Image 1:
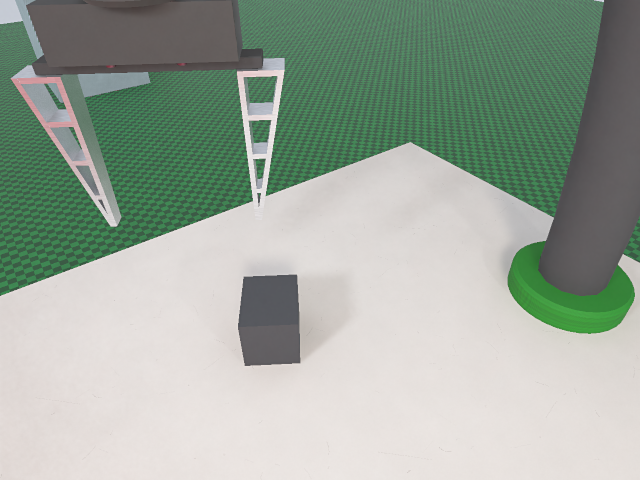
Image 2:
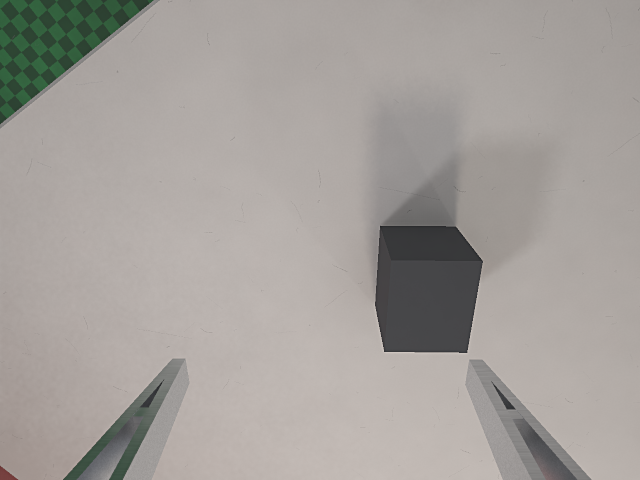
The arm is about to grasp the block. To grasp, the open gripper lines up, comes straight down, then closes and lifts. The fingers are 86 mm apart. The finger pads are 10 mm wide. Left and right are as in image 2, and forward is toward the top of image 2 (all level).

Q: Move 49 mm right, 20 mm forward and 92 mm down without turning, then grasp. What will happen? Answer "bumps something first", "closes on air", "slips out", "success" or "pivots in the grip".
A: closes on air

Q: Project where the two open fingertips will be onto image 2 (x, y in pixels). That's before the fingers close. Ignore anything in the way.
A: (339, 211) and (515, 211)

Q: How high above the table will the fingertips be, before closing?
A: 9 mm

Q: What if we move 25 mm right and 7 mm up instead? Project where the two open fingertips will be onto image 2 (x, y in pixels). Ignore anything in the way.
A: (266, 387) and (562, 389)

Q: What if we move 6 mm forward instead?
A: (184, 354) and (470, 355)

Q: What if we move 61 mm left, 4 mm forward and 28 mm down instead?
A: (43, 310) and (276, 311)

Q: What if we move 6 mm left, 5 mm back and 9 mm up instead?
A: (160, 405) and (453, 407)

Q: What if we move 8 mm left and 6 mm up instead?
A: (154, 384) and (446, 386)

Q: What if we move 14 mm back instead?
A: (193, 406) and (461, 407)

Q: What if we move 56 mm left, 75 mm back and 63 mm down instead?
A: (134, 402) and (300, 403)
